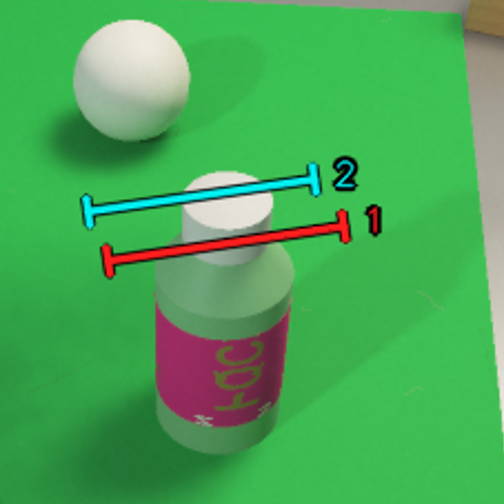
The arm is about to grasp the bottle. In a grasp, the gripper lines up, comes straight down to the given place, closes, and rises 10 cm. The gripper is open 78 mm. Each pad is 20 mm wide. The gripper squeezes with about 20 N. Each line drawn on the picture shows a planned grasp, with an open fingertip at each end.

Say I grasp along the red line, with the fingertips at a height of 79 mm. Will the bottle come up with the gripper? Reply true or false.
true
